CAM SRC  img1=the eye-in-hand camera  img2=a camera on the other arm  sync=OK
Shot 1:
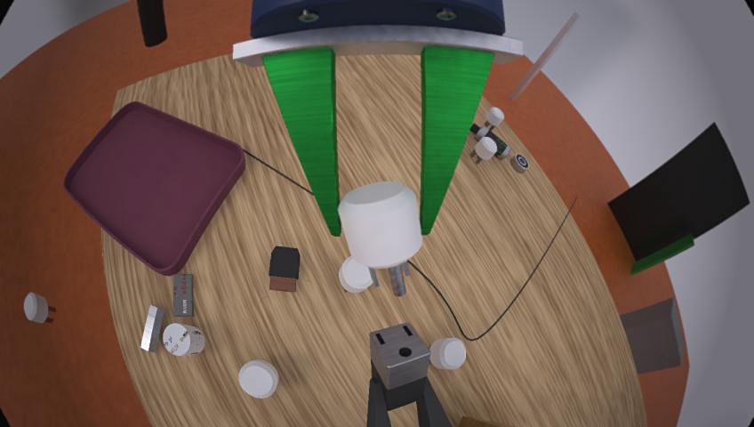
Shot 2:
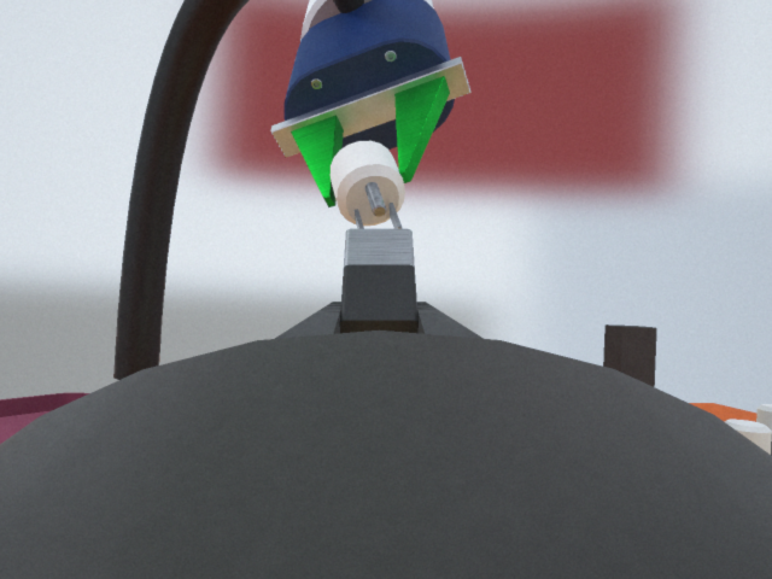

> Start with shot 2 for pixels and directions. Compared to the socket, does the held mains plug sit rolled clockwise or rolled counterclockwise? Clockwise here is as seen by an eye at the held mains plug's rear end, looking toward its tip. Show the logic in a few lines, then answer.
Across its tip, its midline runs from [360, 229] to [401, 221]
Matched to the socket, that would run from [360, 228] to [401, 223]
So it's rolled about 5° clockwise
Answer: clockwise
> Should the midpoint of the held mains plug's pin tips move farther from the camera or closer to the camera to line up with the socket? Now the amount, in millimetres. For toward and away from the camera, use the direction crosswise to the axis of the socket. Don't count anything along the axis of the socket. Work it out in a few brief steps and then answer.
Shot 2: tip at [381, 225], socket at [379, 256]
Shot 1: tip at [394, 284], socket at [399, 342]
Let g be the gap along the axis, d the offset away from shot 2's camera, and s the offset to the right in shot 2
s ≈ 0.8 mm
In shot 2 it looks 10.4 mm out along the axis: 0.65 g - 0.76 d = 10.4
In shot 1 it looks 22.0 mm out along the axis: 0.68 g + 0.66 d + 0.32 s = 22.0
Solving: g = 24.7 mm, d = 7.5 mm
Answer: 7.5 mm closer
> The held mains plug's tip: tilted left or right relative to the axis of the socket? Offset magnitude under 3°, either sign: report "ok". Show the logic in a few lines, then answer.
Tip at [381, 225]
30 mm back along its center line: [365, 178]
If it were straight, that would be at [381, 177]
The difference has a component of 16.0 px left
At about 2.67 px/mm, that's 16.0 / 2.67 = 6.0 mm
Its rear end leans asin(6.0 / 30) = 12° that way, so its tip points right
Answer: right
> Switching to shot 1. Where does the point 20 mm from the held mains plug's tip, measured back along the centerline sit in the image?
[384, 239]
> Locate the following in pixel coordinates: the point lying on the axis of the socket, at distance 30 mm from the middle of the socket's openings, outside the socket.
[401, 283]
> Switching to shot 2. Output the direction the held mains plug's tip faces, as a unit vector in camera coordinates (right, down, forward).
[0.21, 0.66, -0.72]
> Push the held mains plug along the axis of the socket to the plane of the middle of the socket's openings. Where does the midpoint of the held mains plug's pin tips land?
[381, 275]
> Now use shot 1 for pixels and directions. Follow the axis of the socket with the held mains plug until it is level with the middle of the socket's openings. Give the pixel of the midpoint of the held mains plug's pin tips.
[393, 330]
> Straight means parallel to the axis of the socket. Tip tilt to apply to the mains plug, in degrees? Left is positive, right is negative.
+11°
